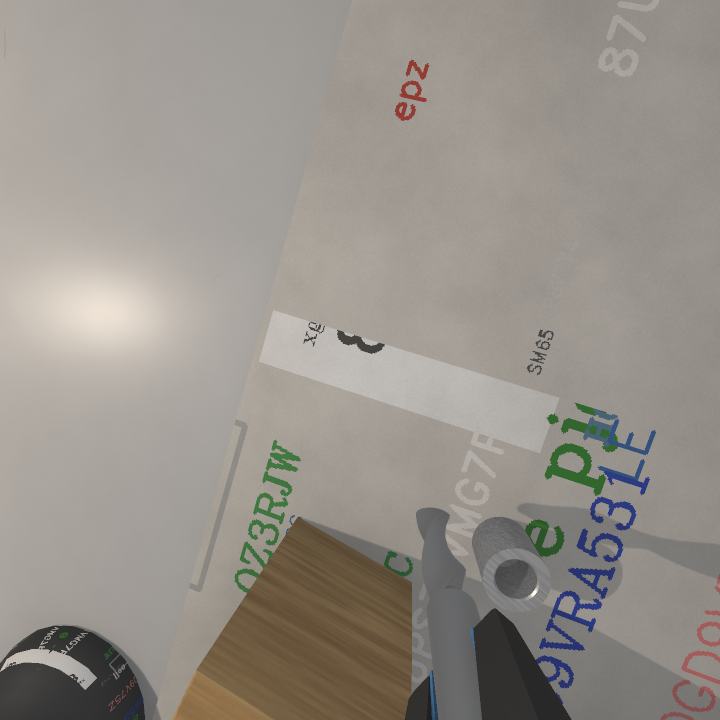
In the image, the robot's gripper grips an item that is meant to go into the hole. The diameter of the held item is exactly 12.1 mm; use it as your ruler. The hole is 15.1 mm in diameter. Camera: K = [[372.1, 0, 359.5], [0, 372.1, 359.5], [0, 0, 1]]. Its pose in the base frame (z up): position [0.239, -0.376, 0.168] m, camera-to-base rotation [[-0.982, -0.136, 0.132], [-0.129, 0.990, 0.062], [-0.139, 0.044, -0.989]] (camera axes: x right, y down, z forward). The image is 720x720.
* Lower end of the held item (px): [432, 514]
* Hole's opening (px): [516, 580]
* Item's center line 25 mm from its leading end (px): [440, 555]
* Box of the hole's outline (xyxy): [495, 560, 537, 599]
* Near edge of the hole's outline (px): [510, 561]
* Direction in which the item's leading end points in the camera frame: [0.10, -0.07, 0.99]
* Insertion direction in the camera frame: [0.14, -0.04, 0.99]
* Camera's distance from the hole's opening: 17.1 cm
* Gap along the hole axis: 6.3 mm
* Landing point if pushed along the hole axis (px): [431, 507]
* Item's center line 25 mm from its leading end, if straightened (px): [436, 552]
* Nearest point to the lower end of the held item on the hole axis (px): [521, 591]
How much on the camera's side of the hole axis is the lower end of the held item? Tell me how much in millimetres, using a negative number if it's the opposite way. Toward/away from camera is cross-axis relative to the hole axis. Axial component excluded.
33.9
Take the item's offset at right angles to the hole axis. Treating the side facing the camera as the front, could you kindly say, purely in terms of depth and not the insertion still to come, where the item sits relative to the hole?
In front of it
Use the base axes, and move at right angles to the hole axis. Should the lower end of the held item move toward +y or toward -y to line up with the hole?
+y
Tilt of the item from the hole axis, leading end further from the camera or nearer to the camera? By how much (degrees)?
2° nearer
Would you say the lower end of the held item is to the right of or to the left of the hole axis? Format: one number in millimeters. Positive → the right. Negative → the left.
-22.3
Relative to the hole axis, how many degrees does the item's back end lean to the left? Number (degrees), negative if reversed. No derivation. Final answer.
-2
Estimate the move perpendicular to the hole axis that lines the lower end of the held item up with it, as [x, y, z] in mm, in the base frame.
[-34.4, 21.5, 0.0]
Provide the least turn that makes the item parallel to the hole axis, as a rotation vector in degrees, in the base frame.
[1, 3, 0]
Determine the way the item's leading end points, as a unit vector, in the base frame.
[0.05, -0.02, -1.00]
